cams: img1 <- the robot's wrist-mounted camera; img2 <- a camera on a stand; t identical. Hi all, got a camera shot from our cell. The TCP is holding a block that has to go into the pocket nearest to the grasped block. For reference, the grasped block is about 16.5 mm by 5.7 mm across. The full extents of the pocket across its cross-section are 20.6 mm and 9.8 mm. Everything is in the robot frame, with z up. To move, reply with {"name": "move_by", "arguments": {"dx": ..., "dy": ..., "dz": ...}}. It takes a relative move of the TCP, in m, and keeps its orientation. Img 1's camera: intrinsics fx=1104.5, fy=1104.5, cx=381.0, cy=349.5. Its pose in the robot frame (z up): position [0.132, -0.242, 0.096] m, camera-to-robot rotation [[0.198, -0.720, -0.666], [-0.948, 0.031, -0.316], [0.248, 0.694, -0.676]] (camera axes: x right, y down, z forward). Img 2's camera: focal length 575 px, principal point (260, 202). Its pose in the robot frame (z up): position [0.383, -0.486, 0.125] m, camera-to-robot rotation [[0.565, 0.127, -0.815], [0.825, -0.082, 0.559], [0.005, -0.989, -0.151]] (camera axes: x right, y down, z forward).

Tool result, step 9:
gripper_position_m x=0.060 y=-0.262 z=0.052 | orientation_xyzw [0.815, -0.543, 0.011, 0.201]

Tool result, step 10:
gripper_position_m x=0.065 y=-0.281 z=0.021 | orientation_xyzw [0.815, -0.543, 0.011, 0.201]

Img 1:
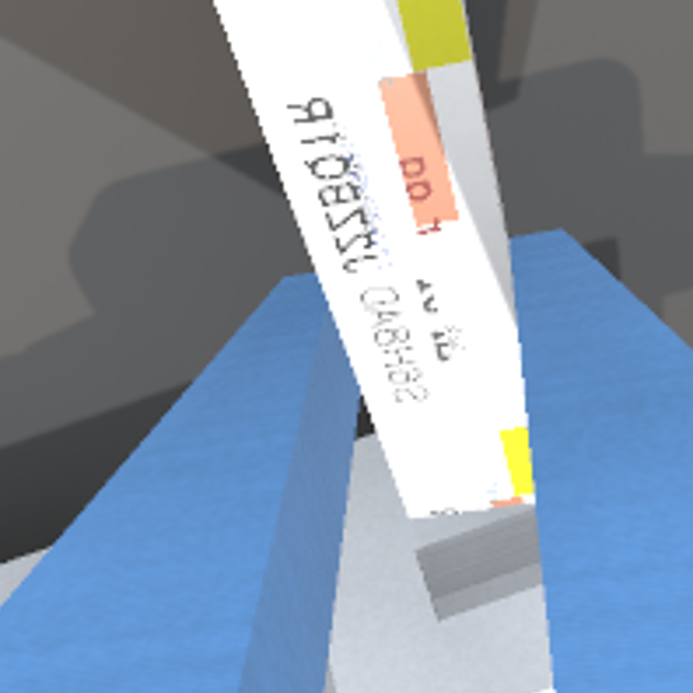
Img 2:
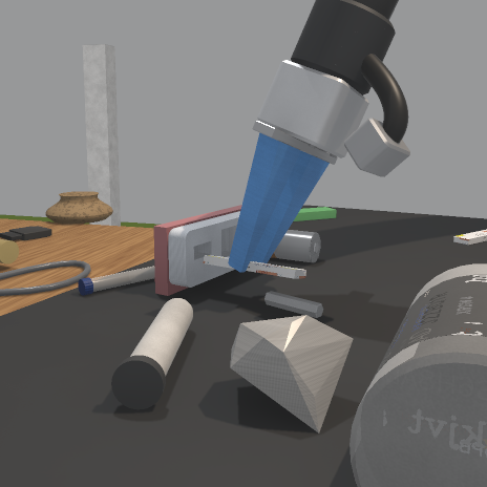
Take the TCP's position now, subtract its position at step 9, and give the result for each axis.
x=0.005 y=-0.019 z=-0.031

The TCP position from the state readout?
x=0.065 y=-0.281 z=0.021

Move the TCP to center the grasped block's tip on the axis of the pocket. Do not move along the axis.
{"name": "move_by", "arguments": {"dx": 0.000, "dy": -0.001, "dz": 0.006}}
